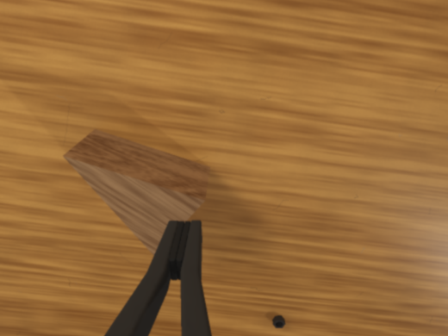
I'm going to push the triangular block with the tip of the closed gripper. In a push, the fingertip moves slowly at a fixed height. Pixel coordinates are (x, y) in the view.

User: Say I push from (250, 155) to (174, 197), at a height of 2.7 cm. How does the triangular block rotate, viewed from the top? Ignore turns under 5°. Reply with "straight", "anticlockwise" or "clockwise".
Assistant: clockwise

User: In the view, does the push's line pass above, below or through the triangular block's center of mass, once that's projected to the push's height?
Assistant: Below it

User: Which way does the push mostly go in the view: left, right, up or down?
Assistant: left
